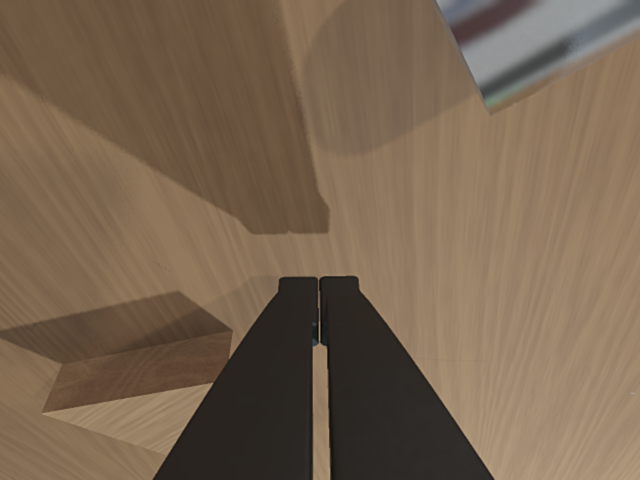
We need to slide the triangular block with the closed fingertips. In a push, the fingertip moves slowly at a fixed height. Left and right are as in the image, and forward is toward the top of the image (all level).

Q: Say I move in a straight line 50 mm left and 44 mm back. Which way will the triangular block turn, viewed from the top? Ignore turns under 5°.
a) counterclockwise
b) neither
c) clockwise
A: c

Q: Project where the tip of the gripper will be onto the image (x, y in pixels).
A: (164, 377)
